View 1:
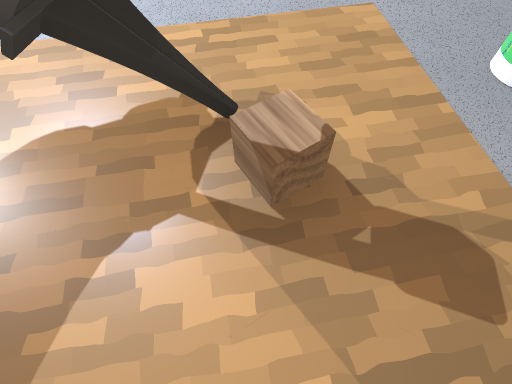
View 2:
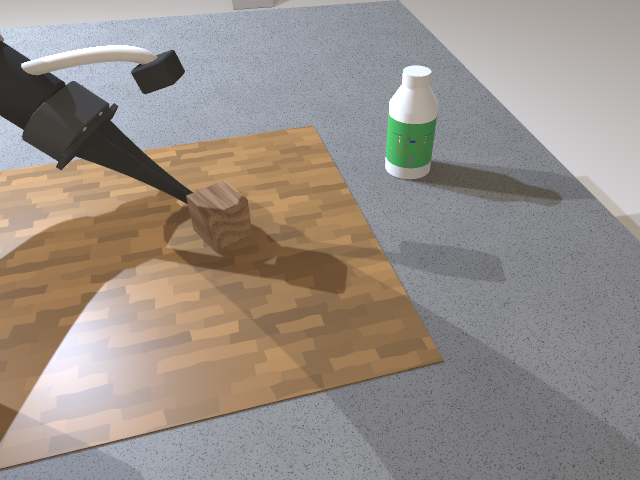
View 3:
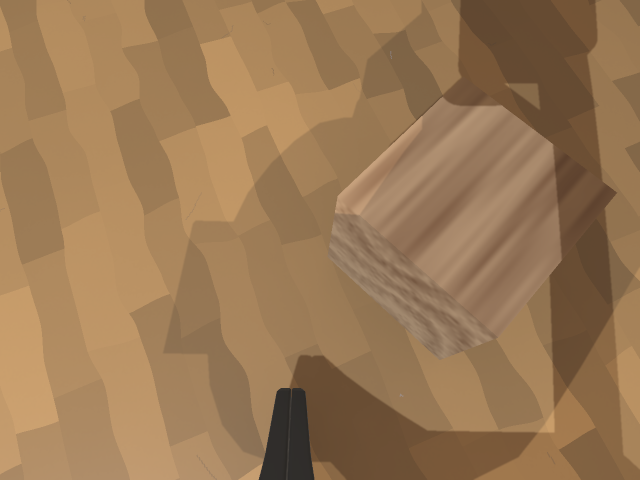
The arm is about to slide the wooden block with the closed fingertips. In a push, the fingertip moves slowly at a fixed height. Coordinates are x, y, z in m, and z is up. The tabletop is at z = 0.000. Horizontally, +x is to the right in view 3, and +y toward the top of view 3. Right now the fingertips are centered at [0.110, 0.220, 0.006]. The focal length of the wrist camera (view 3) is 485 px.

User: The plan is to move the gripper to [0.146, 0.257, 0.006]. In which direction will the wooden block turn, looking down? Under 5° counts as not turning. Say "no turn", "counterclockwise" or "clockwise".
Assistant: no turn
